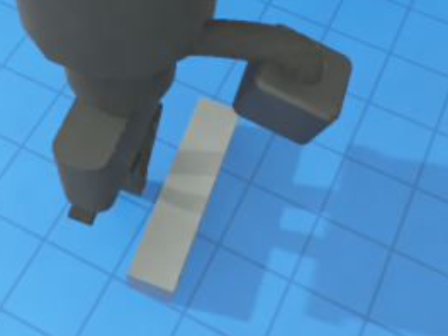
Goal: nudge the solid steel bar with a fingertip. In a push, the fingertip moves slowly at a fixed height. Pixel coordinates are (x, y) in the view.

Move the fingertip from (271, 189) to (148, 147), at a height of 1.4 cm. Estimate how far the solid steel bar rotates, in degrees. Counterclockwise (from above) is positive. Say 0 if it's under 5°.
47
